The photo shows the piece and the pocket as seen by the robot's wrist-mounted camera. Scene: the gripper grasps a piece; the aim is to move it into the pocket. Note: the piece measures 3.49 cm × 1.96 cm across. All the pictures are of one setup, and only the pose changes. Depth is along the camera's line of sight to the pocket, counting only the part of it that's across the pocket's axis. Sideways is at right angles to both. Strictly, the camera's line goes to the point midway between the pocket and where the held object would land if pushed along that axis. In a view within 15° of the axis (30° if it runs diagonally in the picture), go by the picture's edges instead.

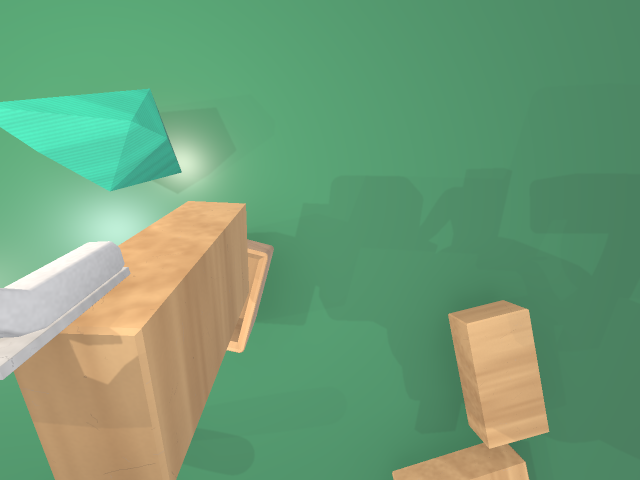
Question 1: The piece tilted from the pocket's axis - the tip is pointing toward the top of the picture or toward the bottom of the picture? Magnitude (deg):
18° up
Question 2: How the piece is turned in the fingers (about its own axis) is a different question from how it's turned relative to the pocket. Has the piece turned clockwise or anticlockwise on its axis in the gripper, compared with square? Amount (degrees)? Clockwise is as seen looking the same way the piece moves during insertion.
6° clockwise
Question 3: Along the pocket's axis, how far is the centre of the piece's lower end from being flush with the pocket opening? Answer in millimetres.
14 mm

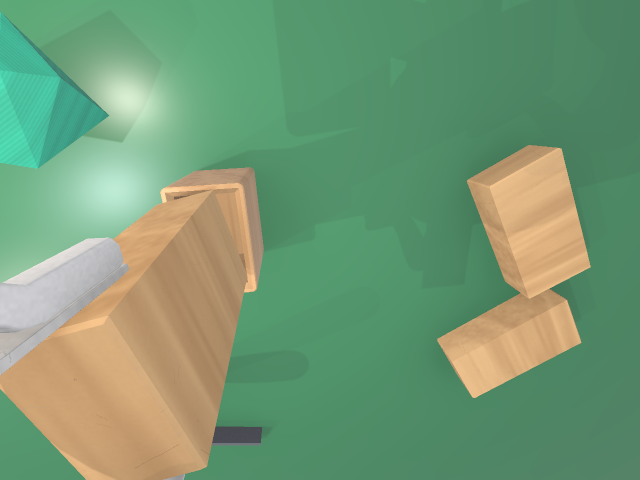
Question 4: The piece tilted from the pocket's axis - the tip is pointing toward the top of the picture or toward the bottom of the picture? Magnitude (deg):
3° up
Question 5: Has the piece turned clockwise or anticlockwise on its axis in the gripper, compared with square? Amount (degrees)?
11° anticlockwise
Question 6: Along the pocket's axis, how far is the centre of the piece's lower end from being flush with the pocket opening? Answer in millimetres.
3 mm

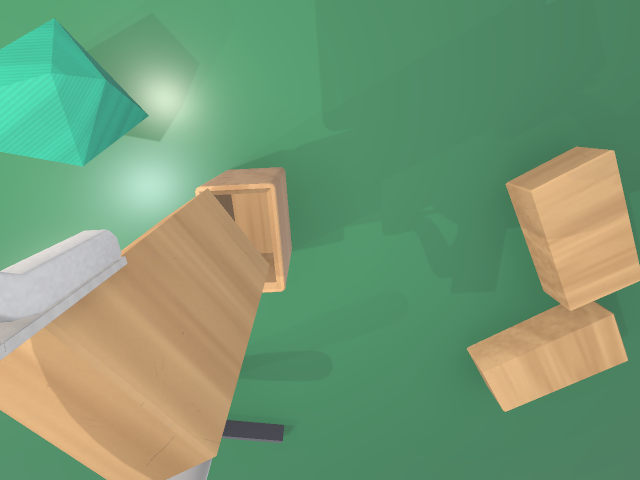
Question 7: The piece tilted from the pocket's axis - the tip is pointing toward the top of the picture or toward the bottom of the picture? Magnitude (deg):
2° up
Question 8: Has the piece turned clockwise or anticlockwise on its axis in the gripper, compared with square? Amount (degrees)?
30° anticlockwise
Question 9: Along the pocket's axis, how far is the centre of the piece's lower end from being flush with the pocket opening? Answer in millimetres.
4 mm

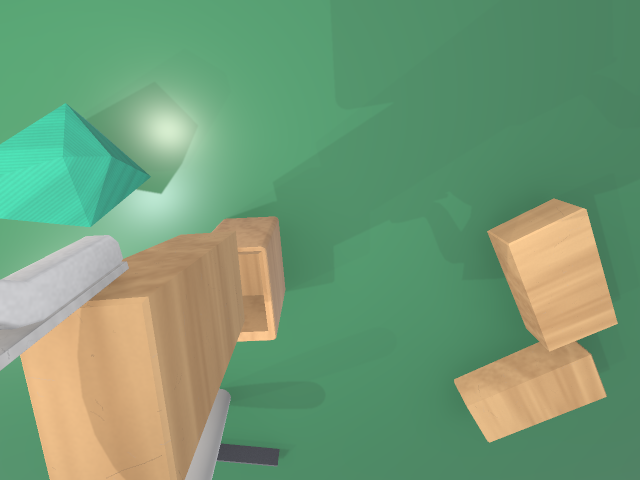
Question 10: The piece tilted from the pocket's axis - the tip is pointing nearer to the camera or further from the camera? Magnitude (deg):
12° further
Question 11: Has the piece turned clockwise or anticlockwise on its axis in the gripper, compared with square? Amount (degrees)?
0°
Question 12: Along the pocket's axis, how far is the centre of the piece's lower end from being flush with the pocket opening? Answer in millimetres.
6 mm

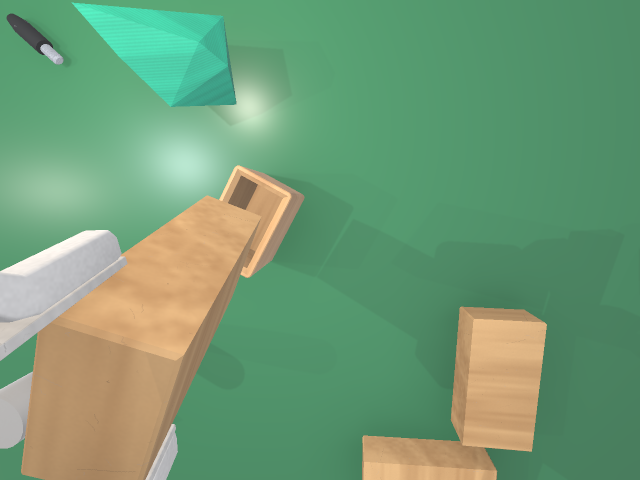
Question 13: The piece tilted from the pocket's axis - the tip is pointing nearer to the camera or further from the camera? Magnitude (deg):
2° further
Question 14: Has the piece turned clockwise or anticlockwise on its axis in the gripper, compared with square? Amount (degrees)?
25° clockwise
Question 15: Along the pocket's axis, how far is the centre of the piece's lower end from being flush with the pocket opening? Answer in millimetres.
27 mm

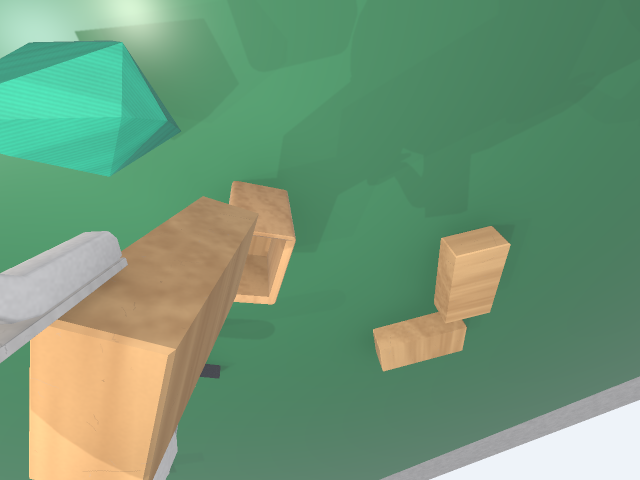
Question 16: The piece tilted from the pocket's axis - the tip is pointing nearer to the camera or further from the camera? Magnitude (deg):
16° further
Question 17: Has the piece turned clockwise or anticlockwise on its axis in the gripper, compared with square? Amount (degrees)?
21° clockwise
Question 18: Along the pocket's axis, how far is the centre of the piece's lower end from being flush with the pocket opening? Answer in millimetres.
13 mm

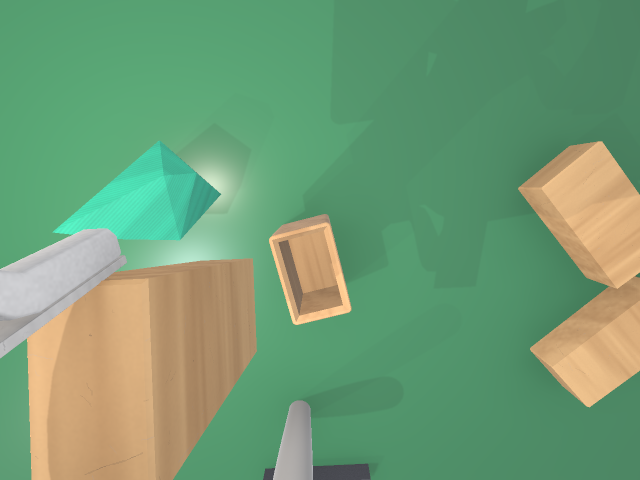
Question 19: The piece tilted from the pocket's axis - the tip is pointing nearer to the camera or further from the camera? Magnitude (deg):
10° further
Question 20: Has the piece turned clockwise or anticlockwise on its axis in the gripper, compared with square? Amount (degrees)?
0°
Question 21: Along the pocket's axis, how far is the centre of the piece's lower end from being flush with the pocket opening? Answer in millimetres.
26 mm

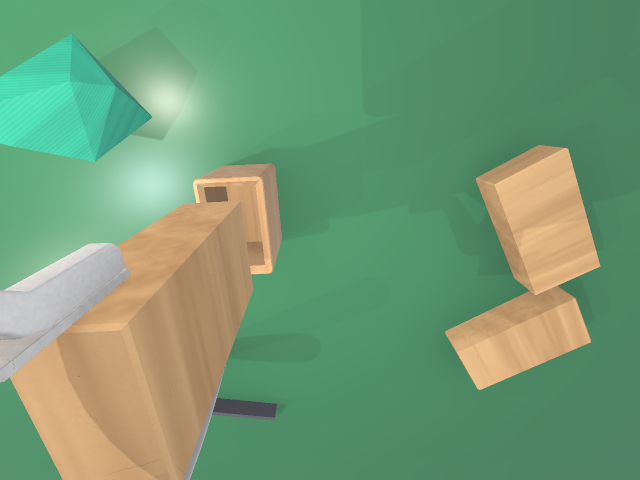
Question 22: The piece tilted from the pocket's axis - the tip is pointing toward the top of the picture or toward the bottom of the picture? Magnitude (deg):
0°
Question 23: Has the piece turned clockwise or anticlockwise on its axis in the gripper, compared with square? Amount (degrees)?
0°
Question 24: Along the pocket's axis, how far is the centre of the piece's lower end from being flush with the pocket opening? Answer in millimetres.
21 mm
